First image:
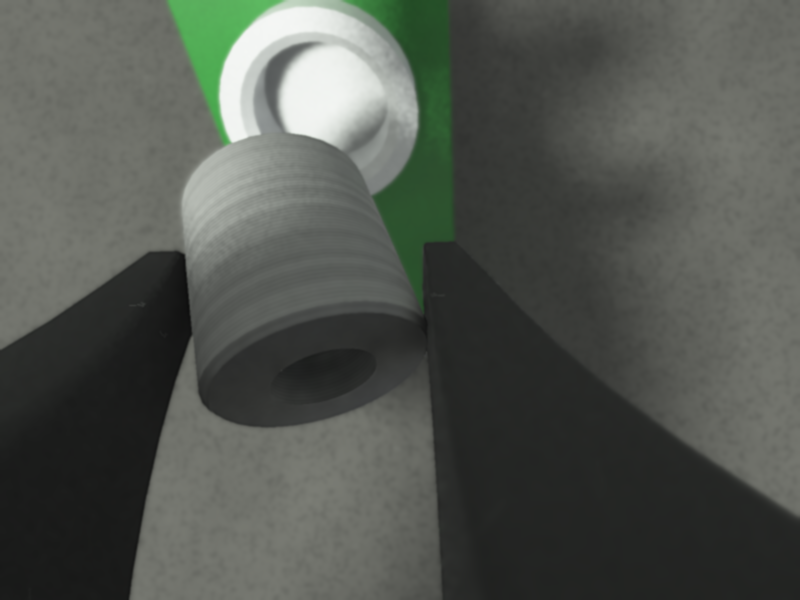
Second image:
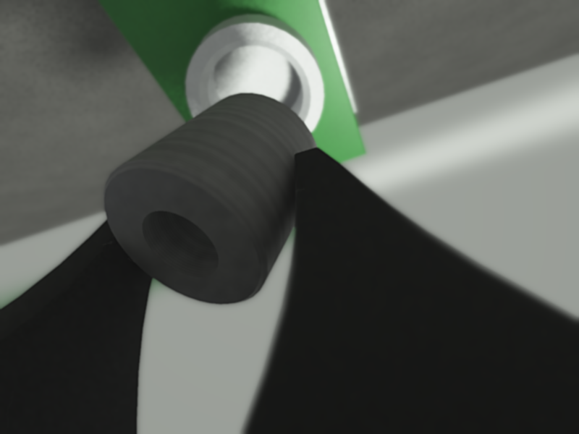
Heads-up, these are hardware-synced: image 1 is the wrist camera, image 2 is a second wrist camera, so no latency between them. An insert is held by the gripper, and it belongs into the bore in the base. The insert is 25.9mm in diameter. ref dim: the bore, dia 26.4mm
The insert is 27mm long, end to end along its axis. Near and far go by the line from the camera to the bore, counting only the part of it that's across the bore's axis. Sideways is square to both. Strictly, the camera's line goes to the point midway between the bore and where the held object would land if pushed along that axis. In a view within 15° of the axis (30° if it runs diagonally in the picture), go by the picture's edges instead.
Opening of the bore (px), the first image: (321, 121)
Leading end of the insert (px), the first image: (280, 212)
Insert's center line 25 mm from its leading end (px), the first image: (320, 360)
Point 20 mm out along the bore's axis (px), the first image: (307, 171)
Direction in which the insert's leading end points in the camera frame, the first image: [-0.32, -0.78, 0.53]
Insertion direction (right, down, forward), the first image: [-0.02, -0.69, 0.72]
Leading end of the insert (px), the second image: (258, 158)
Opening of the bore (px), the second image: (255, 100)
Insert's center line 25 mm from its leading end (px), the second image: (189, 235)
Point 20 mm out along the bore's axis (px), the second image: (250, 138)
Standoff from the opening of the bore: 30.6 mm
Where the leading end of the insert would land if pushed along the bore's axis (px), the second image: (263, 94)
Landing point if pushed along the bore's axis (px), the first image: (307, 125)

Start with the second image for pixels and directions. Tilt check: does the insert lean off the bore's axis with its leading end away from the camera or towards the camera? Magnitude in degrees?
Away, 2°

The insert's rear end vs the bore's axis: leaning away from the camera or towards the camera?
Towards

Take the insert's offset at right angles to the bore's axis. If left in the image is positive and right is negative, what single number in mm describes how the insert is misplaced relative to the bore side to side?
-2.0 mm

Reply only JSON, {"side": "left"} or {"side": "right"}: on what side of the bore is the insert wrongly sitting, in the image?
{"side": "right"}

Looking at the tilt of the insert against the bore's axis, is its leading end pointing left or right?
Right

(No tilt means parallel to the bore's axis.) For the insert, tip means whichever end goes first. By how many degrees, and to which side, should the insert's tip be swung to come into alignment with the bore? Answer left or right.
21 degrees, left

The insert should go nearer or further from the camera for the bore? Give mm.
Further, 1.9 mm.

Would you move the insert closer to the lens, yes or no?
No

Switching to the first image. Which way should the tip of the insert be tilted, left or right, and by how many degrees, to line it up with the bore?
Right, 21 degrees

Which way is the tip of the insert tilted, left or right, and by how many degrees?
Left, 21 degrees
